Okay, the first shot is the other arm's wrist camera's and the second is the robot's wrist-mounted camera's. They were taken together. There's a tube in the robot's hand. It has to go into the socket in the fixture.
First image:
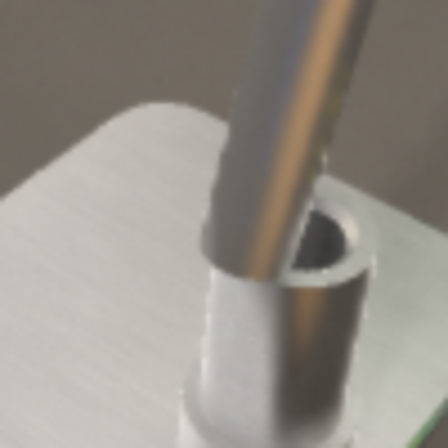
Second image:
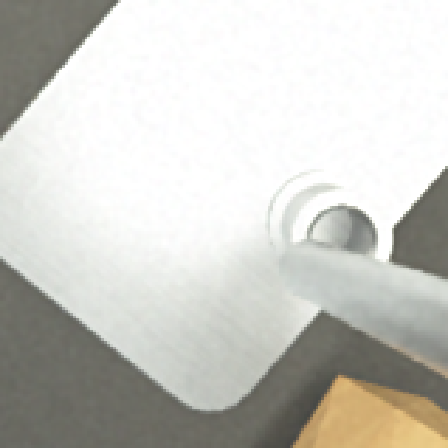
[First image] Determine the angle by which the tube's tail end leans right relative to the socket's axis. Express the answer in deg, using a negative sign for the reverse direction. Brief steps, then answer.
Leading end at (246, 248)
20 mm back along its center line: (292, 89)
If it were straight, that would be at (266, 91)
The difference has a component of 25.4 px right
At about 10.56 px/mm, that's 25.4 / 10.56 = 2.4 mm
Its tail end leans asin(2.4 / 20) = 7° that way, so its leading end points left
Final answer: 7
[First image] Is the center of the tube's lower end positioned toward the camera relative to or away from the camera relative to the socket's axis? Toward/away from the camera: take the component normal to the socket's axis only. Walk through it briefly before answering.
Leading end at (246, 248), socket at (298, 230)
Gap along the axis ≈ 1.7 mm
Pushed straight in, it lands at (244, 260)
Its miss has a component of 37.4 px toward the camera
Scale that way ≈ 6.34 px/mm
Offset = 37.4 / 6.34 = 5.9 mm
Final answer: Toward
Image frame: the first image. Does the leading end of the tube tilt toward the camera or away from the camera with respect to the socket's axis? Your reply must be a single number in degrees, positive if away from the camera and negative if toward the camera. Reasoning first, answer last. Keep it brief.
If it were straight, the tube would be seen about 48° from end-on
It's seen about 51° from end-on
Its tail end leans 51 - 48 = 3° away from the camera, so its leading end points toward the camera
Final answer: -3
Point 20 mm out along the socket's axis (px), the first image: (321, 78)
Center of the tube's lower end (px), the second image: (307, 268)
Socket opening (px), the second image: (342, 240)
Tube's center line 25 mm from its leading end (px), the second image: (345, 284)
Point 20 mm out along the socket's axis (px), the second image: (358, 253)
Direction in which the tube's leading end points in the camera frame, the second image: [-0.28, -0.09, 0.96]
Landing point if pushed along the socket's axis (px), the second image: (306, 267)
